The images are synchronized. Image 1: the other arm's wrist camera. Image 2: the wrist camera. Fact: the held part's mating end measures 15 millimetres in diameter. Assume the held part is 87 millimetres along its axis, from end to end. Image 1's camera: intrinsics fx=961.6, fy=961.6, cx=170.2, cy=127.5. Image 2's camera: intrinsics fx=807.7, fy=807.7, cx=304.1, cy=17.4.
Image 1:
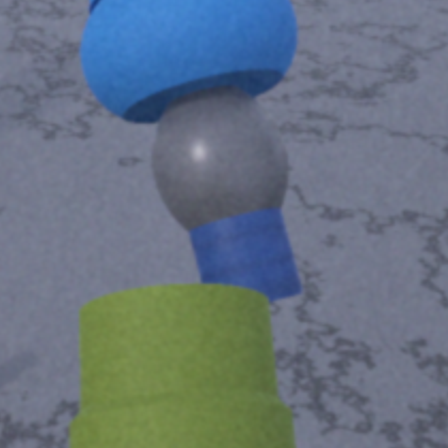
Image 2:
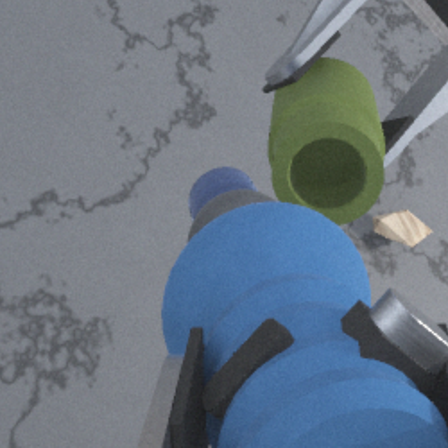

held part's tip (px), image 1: (256, 305)
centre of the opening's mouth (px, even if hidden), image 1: (174, 309)
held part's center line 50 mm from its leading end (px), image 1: (178, 6)
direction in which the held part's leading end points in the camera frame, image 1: [0.24, 0.95, -0.20]
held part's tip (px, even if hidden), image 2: (221, 197)
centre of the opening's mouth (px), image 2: (327, 175)
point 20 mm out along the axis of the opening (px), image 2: (329, 217)
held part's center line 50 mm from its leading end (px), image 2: (278, 329)
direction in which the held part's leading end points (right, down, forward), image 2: [-0.28, -0.22, 0.94]
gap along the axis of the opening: 5 mm
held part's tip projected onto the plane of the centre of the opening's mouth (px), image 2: (224, 188)
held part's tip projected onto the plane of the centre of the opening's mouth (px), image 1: (259, 335)

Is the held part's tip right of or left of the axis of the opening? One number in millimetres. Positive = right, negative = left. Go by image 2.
-23

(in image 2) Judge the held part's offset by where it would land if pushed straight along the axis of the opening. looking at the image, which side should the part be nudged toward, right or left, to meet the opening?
right

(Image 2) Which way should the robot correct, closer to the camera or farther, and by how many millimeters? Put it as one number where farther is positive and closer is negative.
-5 mm

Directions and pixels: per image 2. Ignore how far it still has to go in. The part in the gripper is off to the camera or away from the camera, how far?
Away from the camera, 5 mm.

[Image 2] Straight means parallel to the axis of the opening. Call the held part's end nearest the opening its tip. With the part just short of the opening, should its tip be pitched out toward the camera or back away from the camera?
Out toward the camera

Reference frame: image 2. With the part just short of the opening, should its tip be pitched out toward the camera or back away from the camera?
Out toward the camera

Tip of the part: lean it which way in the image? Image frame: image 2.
Right

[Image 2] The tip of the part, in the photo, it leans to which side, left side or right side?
left
